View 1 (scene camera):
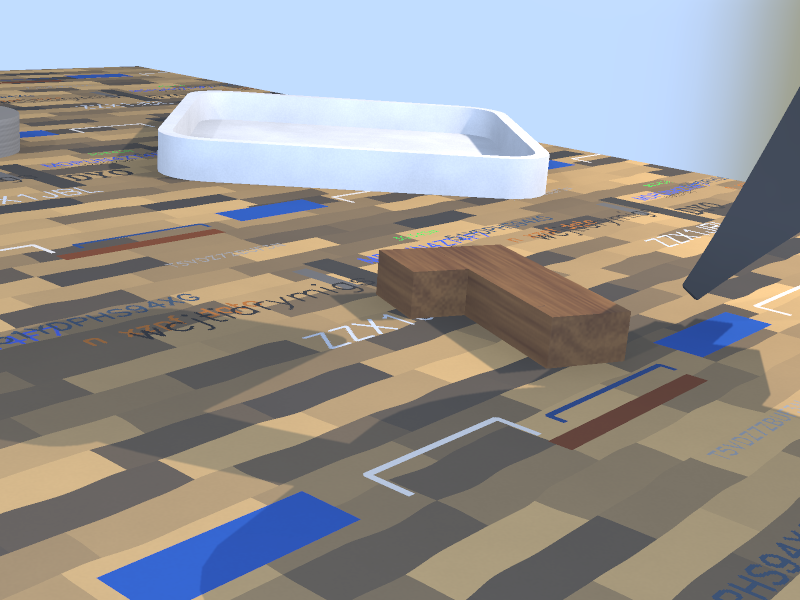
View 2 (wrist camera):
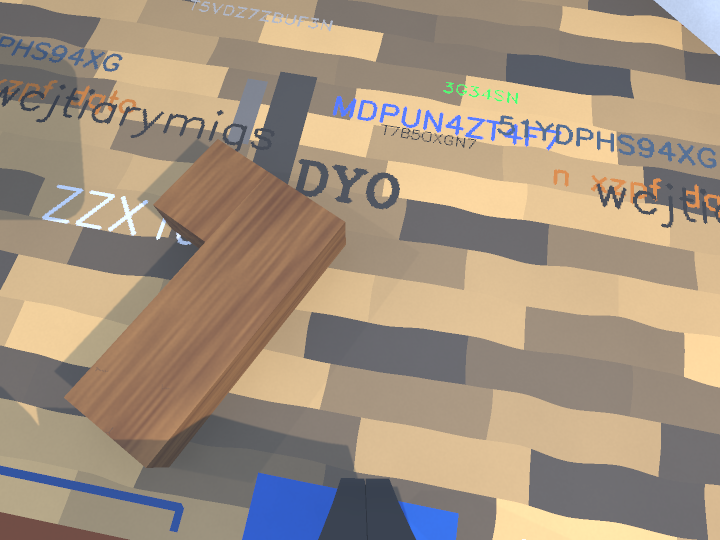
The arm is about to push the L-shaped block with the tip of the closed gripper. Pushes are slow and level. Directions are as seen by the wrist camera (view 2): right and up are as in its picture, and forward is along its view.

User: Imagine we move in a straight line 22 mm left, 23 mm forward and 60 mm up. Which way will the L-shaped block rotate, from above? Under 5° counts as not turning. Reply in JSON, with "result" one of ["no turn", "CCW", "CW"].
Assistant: {"result": "CCW"}

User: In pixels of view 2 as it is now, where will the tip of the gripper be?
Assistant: [287, 244]

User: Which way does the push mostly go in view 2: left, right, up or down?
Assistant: up

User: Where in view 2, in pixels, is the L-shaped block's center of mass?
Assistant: [221, 288]

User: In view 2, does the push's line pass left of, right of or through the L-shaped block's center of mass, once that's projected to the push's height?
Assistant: Right of it

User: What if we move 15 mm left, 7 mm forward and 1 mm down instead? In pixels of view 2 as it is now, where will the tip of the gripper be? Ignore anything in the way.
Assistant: [305, 479]
